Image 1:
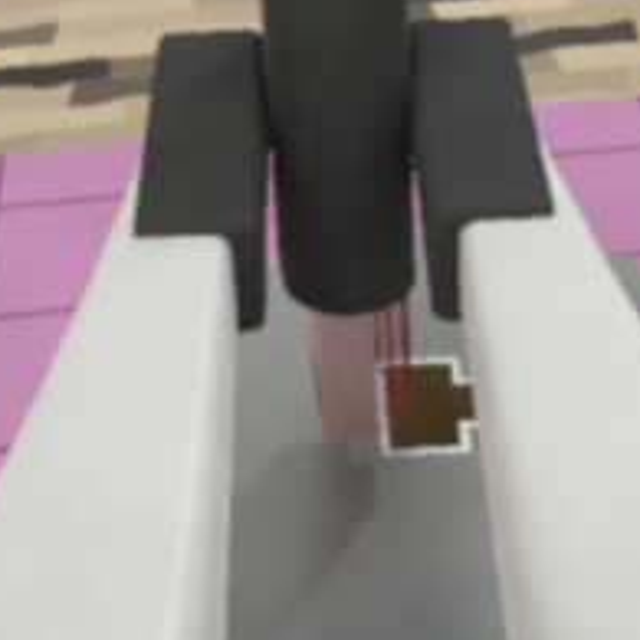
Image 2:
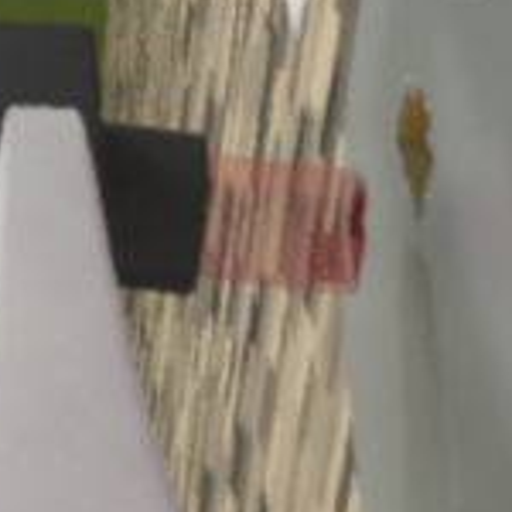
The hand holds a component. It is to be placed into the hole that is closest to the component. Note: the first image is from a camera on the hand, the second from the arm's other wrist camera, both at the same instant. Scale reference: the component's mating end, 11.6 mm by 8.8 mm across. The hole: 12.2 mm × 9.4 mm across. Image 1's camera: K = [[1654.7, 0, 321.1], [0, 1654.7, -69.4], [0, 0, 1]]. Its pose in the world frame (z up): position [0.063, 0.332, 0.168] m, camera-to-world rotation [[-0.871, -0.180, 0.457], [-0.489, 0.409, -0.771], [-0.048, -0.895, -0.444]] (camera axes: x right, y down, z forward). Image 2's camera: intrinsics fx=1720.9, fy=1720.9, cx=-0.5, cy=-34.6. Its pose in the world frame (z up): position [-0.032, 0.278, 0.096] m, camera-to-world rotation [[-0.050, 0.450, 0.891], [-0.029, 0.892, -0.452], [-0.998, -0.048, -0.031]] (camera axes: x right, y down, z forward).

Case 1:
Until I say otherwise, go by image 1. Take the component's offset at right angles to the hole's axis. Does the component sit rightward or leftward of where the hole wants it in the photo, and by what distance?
Leftward, 6.8 mm
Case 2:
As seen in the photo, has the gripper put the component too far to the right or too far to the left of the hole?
It has put it too far to the left.
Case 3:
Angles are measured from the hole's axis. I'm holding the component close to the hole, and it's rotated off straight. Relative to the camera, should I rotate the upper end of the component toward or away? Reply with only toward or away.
toward
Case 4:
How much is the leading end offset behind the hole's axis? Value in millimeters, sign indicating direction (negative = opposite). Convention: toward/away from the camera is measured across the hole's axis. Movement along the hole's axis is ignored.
-4.7
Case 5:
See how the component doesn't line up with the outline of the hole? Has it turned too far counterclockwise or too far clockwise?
counterclockwise
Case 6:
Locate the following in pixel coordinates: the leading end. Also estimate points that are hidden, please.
(352, 400)
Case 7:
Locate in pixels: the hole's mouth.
(421, 405)
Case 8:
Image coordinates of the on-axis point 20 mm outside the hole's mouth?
(416, 244)
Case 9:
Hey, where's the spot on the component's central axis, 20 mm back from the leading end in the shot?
(343, 219)
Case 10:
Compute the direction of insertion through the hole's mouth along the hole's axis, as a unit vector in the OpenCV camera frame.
[0.05, 0.89, 0.44]
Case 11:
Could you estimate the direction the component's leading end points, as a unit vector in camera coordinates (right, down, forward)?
[0.05, 0.94, 0.34]
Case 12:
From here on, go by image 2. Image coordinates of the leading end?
(356, 232)
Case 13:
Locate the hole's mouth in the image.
(413, 148)
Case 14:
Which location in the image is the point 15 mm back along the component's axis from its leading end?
(200, 213)
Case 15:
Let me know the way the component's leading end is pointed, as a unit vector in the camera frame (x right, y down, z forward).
[0.99, 0.11, -0.06]
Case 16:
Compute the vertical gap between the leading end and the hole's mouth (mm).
5.2
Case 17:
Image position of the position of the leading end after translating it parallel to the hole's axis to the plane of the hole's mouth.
(409, 234)
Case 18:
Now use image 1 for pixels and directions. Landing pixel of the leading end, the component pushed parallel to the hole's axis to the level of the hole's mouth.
(354, 441)
